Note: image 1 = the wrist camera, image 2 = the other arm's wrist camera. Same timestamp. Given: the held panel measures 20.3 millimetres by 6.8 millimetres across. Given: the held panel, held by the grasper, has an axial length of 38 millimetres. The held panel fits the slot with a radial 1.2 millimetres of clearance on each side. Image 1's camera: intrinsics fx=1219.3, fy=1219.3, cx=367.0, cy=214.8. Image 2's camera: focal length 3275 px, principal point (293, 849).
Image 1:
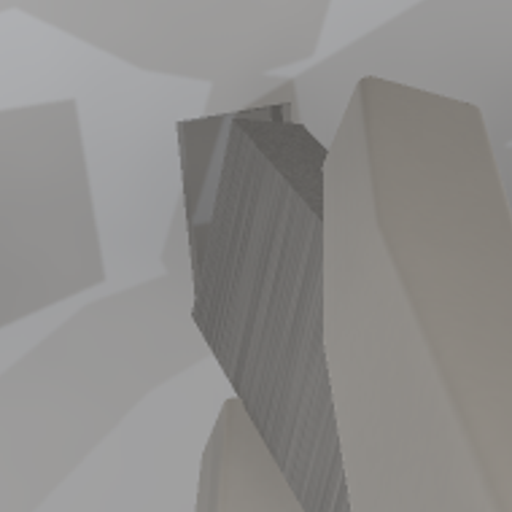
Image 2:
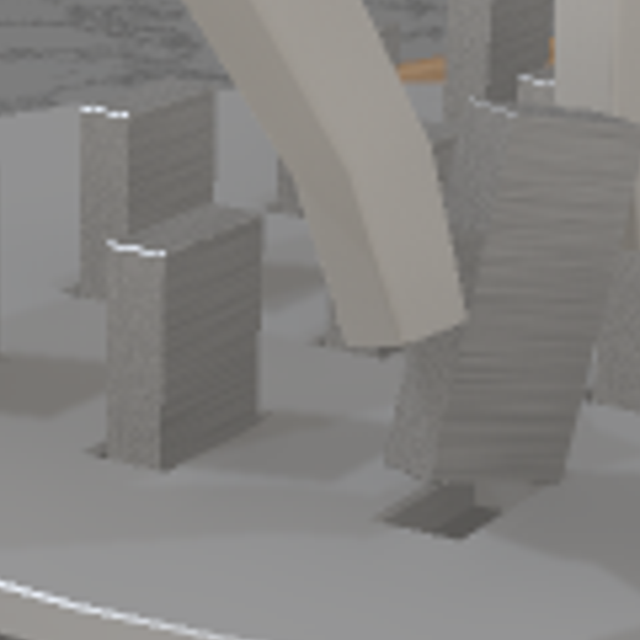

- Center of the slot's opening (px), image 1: (241, 216)
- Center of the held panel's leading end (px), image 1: (245, 220)
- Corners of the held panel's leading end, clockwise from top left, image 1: (231, 117), (301, 123), (257, 315), (190, 314)
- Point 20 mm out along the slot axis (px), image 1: (296, 357)
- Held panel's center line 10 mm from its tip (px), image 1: (281, 269)
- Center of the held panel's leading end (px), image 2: (473, 473)
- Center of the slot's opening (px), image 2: (467, 497)
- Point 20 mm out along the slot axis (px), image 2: (479, 310)
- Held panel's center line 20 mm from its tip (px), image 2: (518, 285)
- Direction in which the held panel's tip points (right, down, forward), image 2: [-0.21, 0.92, 0.34]
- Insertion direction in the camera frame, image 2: [-0.04, 0.90, 0.44]
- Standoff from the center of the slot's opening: 2 mm
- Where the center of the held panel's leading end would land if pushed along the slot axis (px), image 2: (471, 493)
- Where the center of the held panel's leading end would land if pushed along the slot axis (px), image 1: (239, 206)

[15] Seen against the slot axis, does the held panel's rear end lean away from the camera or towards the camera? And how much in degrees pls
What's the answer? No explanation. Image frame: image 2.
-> 6.5° away

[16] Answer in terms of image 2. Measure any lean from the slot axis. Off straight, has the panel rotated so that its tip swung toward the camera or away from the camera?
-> Toward the camera

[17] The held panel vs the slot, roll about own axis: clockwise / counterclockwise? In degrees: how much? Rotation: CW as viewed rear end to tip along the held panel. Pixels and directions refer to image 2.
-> 18.1° clockwise

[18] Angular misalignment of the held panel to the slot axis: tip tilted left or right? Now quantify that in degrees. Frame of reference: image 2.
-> 9.6° left

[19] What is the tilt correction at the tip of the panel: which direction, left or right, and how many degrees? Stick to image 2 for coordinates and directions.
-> Right, 9.6°

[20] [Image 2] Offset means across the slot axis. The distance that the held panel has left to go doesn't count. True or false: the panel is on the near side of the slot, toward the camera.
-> False

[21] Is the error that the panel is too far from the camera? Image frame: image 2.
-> Yes

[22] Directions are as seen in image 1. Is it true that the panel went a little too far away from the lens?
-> No

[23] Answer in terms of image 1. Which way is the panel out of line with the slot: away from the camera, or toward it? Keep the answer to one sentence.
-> It is out of line toward the camera.

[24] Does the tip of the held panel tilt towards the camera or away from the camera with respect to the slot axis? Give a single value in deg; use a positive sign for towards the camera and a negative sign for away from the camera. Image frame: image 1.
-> -8.4
